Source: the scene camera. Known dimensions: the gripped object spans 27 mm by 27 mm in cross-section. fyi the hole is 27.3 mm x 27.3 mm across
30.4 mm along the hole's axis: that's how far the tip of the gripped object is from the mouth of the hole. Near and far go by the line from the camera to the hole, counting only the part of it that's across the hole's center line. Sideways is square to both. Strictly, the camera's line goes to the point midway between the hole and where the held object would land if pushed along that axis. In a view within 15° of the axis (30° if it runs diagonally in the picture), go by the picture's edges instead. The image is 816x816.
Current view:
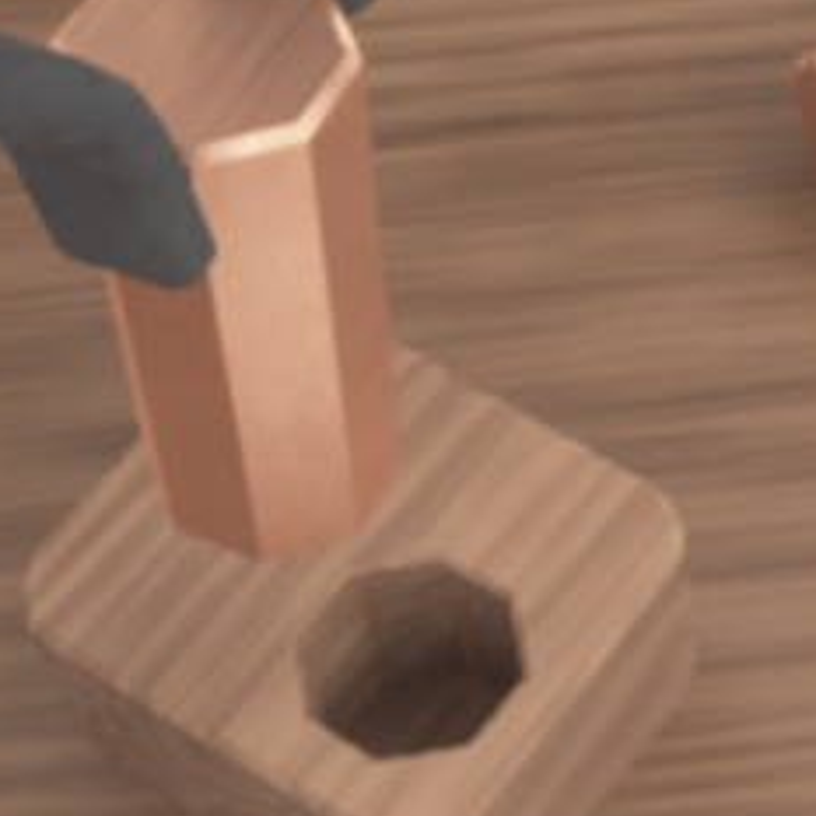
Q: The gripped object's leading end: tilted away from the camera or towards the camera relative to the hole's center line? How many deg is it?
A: Towards, 1.4 degrees
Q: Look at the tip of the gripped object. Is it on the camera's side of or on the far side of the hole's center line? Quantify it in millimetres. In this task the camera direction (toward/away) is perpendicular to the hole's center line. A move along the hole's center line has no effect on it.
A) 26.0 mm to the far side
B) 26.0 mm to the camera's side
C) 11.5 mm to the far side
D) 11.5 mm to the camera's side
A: C
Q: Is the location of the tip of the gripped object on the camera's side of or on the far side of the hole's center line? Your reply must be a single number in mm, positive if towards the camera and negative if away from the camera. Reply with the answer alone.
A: -11.5
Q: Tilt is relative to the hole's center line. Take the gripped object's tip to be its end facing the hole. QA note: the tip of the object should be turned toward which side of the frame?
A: Right
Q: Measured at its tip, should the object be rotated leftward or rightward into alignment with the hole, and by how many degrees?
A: Rightward, 5.6°
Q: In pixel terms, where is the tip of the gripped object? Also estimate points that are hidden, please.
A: x=276, y=466
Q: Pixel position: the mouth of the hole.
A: x=407, y=655
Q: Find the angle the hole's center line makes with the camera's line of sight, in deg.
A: 30.7 degrees
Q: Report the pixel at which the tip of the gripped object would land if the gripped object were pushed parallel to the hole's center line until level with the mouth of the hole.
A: x=322, y=599
